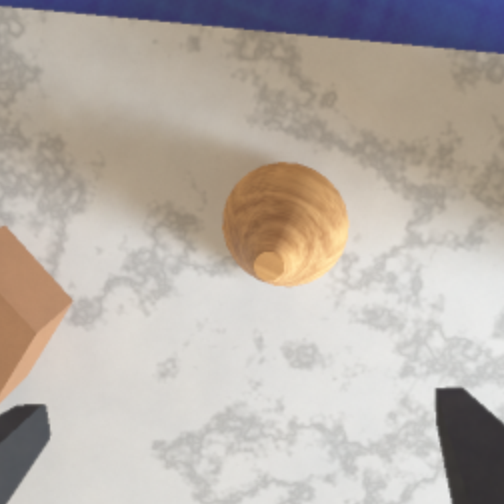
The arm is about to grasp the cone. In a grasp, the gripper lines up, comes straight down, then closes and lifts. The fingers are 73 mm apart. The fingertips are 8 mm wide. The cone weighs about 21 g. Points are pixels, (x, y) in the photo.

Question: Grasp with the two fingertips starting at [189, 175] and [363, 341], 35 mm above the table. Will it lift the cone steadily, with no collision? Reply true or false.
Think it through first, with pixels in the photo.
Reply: Way in: clear.
The fingers overlap it by 23 mm from their tips.
Width at the pads: 21 mm
Once gripped, the pads press on it about 15° from head-on.
Weight: about 21 g
Center of mass: [281, 236], 3 mm horizontally from the middle of where it's gripped
The pads can hold that.
Answer: true
